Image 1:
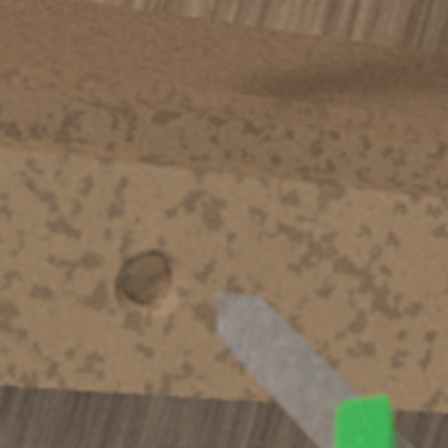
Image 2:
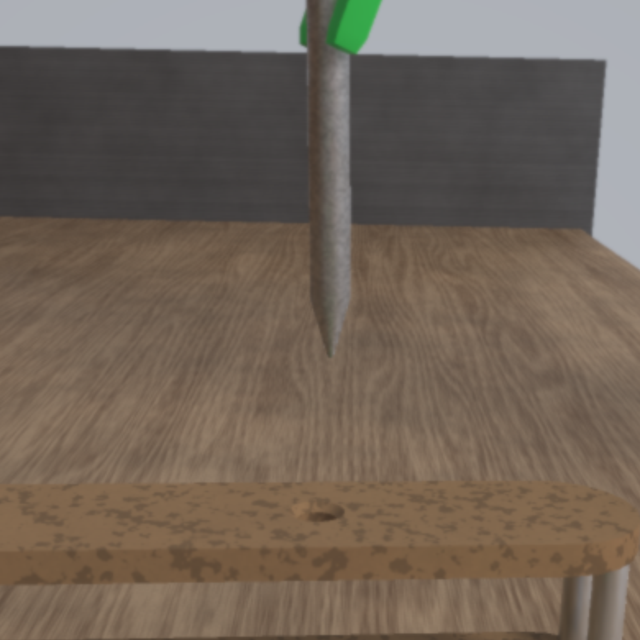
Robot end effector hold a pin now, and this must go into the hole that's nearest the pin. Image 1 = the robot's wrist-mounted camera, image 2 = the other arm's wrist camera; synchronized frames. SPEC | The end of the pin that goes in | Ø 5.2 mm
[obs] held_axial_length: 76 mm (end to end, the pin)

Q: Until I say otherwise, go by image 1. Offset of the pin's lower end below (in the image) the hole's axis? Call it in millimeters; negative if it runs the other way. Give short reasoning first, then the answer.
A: Tip at (218, 295), hole at (150, 284)
Gap along the axis ≈ 24.8 mm
Pushed straight in, it lands at (154, 214)
Its miss has a component of 69.1 px toward the top of the picture
Scale that way ≈ 8.72 px/mm
Offset = 69.1 / 8.72 = 7.9 mm
=> -7.9
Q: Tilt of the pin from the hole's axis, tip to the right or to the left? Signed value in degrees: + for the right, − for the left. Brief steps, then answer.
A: Tip at (218, 295)
20 mm back along its center line: (290, 369)
If it were straight, that would be at (283, 377)
The difference has a component of 6.7 px to the right
At about 11.25 px/mm, that's 6.7 / 11.25 = 0.6 mm
Its rear end leans asin(0.6 / 20) = 2° that way, so its tip points to the left
=> -2
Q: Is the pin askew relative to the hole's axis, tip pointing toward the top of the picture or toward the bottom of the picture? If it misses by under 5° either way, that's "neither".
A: neither
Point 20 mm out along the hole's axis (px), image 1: (200, 354)
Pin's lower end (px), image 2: (330, 357)
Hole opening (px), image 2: (316, 511)
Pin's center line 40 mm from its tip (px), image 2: (328, 34)
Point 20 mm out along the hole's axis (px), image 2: (318, 377)
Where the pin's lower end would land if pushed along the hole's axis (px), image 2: (328, 531)
